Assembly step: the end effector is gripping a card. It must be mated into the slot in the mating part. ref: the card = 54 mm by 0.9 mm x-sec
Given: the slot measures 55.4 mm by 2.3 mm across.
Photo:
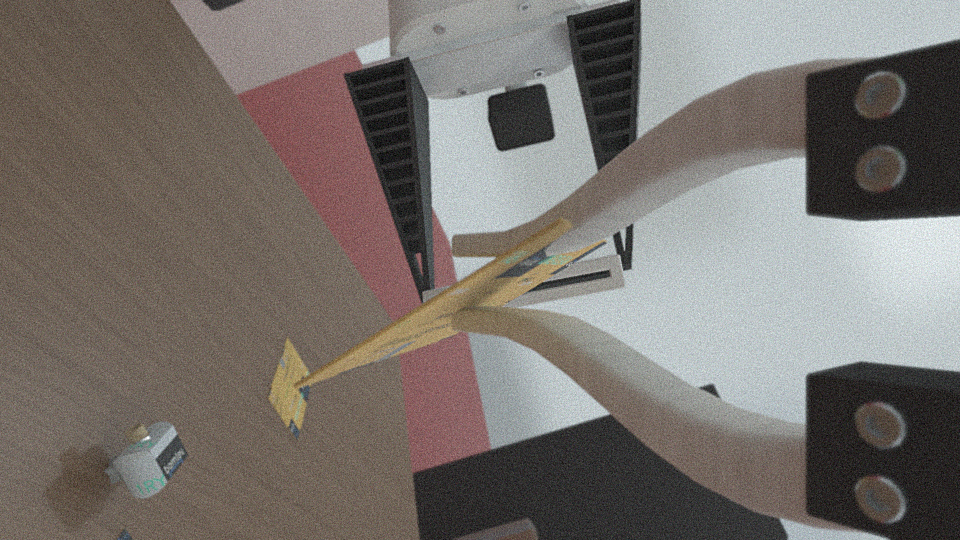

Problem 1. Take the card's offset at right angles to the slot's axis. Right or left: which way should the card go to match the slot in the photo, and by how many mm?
Left, 2.8 mm
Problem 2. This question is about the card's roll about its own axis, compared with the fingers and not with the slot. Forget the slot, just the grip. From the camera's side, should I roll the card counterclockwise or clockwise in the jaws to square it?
clockwise
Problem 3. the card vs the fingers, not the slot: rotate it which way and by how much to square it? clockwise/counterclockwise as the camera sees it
clockwise, 31°
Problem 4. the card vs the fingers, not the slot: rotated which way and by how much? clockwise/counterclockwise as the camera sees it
counterclockwise, 31°
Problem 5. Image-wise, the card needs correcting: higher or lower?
Lower
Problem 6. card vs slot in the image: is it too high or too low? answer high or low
high
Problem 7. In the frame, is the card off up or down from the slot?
up
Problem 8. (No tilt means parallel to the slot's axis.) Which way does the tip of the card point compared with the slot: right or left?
Right
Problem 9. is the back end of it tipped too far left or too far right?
left
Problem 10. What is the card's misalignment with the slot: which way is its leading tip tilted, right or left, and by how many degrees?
Right, 6 degrees
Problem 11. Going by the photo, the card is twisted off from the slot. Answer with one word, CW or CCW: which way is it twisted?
CCW
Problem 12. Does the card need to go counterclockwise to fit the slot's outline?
No
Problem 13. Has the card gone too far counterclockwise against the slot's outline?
Yes
